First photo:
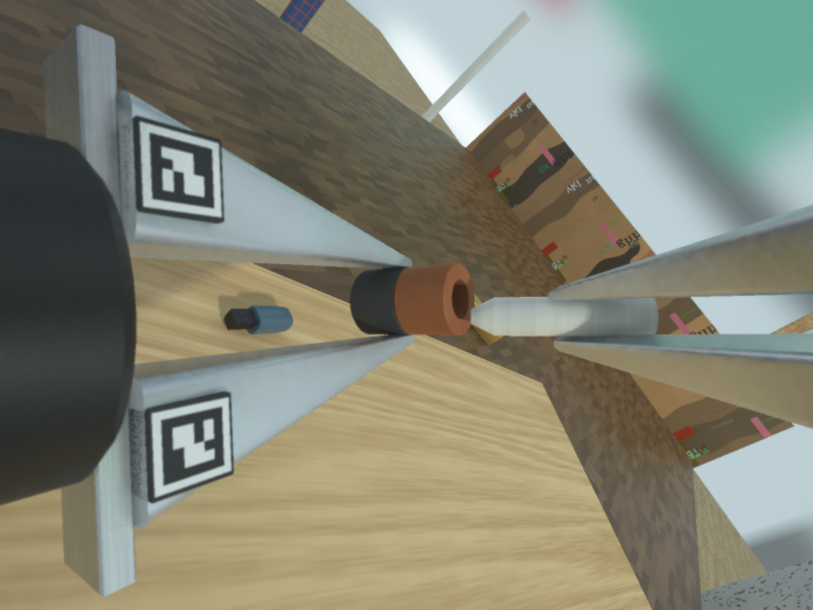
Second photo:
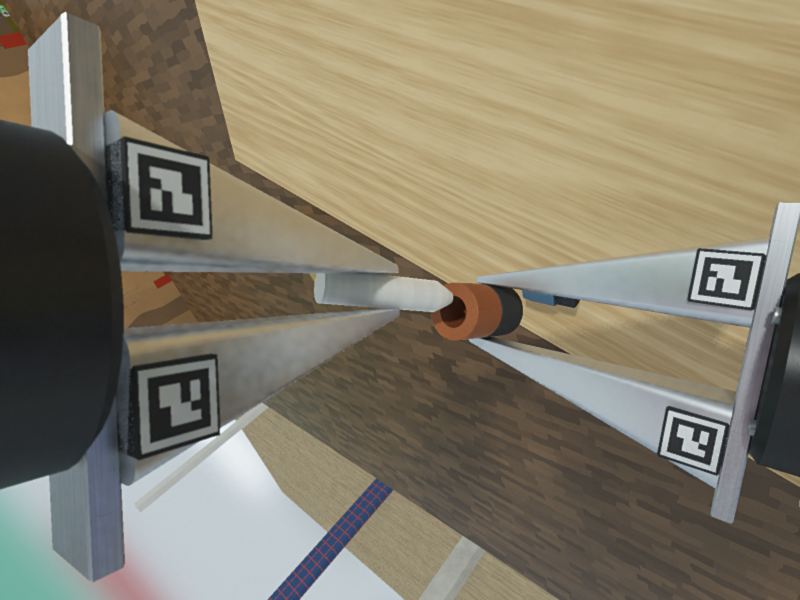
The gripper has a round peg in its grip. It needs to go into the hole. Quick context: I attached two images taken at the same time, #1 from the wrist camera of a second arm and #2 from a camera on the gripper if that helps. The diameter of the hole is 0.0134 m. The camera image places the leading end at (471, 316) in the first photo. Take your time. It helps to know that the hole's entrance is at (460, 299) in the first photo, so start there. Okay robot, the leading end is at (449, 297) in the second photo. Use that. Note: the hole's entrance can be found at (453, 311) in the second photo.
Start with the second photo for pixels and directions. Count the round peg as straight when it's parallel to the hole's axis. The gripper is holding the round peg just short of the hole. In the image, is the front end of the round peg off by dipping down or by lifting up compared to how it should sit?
down
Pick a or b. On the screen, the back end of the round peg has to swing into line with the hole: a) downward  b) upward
a
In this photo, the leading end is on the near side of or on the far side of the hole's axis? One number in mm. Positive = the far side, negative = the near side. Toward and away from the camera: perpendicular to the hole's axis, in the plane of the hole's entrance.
-1.1
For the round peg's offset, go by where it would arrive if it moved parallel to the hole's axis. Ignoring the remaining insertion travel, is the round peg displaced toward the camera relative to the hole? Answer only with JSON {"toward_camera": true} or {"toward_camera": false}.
{"toward_camera": true}
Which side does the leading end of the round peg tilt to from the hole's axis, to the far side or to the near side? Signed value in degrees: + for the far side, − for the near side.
-19.4
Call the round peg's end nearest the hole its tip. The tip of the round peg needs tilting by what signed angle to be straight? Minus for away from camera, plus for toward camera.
-19.4°
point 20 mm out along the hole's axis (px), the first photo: (519, 297)
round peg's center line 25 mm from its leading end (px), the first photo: (550, 316)
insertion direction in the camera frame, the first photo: [-0.85, 0.02, 0.52]
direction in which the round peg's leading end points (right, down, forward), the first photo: [-0.98, 0.01, 0.20]
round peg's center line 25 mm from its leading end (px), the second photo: (394, 292)
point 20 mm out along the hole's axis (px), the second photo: (421, 312)
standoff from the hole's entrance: 3.6 mm
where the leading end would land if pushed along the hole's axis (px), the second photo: (454, 297)
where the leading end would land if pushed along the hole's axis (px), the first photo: (461, 316)
